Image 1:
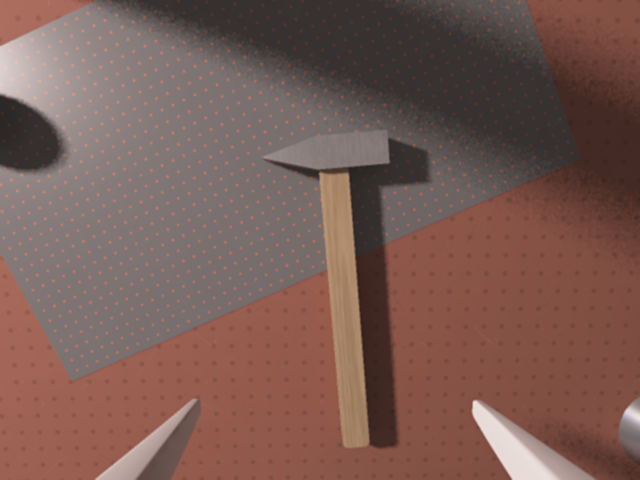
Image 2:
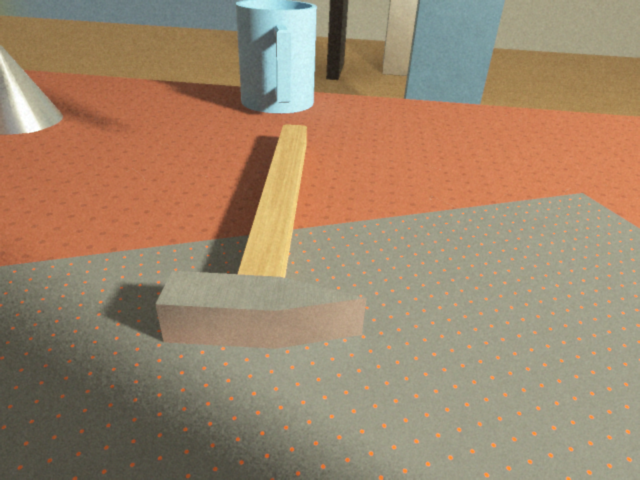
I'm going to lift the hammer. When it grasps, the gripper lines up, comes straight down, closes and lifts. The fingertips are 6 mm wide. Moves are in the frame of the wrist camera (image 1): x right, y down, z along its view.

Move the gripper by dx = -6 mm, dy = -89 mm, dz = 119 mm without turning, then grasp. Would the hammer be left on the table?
No.

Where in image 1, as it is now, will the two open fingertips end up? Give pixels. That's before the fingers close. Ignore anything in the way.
(245, 206) and (395, 208)

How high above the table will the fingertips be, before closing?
8 mm
